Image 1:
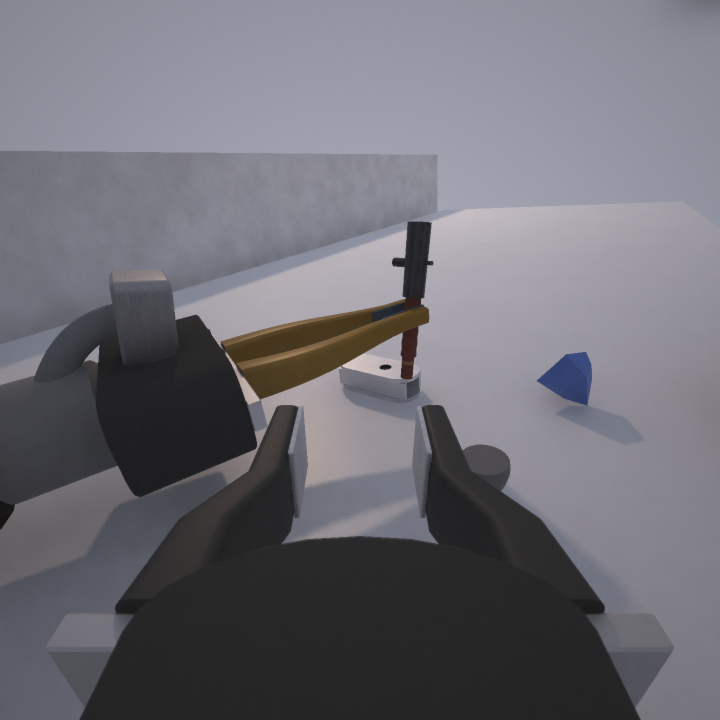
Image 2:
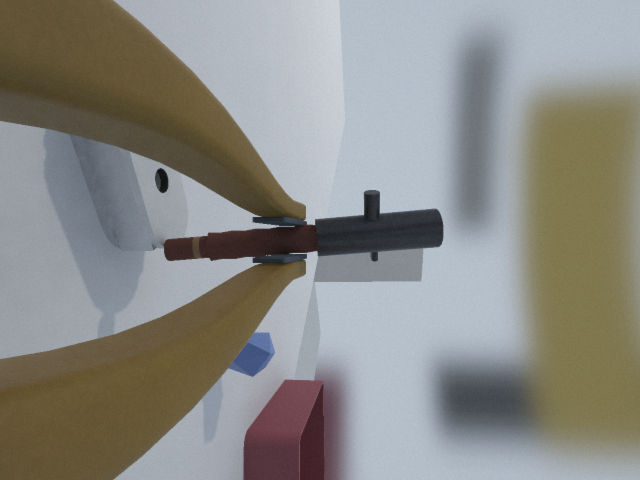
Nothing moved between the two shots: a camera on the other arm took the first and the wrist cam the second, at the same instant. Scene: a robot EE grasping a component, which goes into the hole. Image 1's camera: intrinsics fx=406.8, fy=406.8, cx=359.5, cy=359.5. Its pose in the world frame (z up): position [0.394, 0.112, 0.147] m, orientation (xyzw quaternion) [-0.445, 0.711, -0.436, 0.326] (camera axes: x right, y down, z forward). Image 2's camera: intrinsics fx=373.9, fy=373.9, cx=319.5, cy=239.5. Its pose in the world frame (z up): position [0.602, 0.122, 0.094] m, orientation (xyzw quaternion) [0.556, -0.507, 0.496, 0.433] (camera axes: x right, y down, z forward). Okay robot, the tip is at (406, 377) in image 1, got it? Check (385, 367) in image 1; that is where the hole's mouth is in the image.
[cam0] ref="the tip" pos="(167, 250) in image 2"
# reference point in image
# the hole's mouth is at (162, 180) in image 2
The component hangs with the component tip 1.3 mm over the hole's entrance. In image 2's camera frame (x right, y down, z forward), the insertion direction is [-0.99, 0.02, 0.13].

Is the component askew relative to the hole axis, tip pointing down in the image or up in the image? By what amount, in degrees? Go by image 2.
down, 3 degrees

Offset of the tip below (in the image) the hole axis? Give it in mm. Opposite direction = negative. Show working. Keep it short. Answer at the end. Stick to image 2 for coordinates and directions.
Tip at (167, 250), hole at (162, 180)
Gap along the axis ≈ 1.3 mm
Pushed straight in, it lands at (164, 250)
Its miss has a component of 69.6 px down in the image
Scale that way ≈ 2.73 px/mm
Offset = 69.6 / 2.73 = 25.5 mm
Answer: 25.5

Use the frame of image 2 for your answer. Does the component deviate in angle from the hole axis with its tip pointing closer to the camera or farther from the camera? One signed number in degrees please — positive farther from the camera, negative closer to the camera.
-11
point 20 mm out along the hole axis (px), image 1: (384, 341)
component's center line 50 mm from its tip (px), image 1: (412, 304)
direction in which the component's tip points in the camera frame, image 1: [-0.05, 0.96, 0.27]
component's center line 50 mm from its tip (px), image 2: (303, 238)
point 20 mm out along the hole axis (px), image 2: (214, 178)
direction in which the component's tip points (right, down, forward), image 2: [-1.00, 0.08, -0.05]
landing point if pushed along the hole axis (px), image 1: (406, 379)
